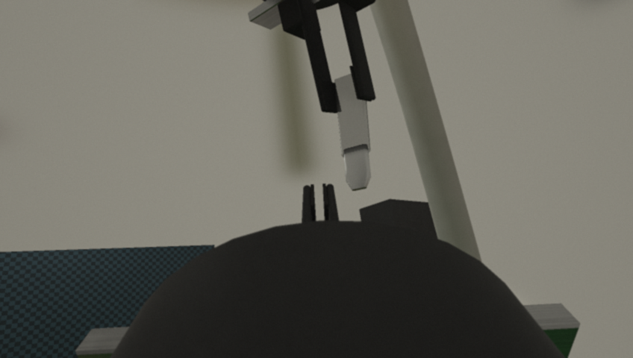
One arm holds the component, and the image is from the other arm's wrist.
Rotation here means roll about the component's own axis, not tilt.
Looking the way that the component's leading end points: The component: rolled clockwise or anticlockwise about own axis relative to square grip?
anticlockwise

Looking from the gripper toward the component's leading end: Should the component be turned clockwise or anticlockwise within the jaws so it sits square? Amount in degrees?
clockwise, 8.8°
